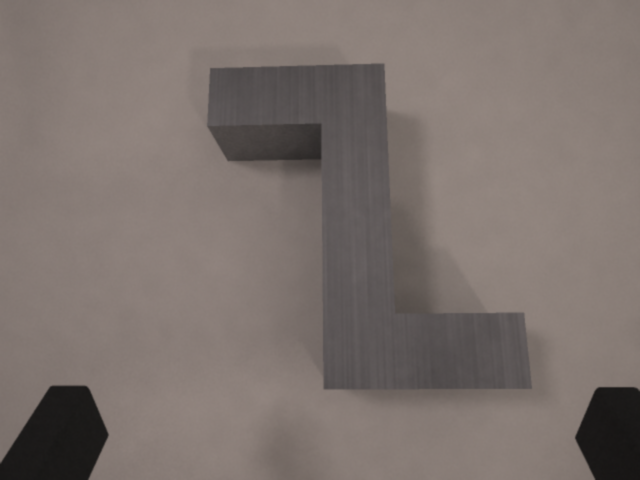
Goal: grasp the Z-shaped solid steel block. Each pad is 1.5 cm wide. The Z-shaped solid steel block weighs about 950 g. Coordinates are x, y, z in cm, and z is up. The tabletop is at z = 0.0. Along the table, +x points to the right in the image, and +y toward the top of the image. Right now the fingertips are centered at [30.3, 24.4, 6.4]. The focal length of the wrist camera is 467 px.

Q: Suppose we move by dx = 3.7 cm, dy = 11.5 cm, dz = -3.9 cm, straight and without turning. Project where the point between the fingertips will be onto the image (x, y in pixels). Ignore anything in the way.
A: [438, 55]

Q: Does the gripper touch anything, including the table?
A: Yes.

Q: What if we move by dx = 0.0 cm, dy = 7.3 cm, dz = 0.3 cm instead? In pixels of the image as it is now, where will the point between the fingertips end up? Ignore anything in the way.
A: [335, 108]

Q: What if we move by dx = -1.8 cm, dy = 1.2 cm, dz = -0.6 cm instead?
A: [263, 355]

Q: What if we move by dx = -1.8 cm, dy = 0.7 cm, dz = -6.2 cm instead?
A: [287, 367]

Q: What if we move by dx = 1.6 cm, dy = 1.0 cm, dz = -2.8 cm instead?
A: [393, 363]

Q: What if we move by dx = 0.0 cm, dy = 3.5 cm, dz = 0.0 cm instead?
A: [336, 258]

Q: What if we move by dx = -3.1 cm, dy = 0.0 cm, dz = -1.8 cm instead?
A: [219, 402]
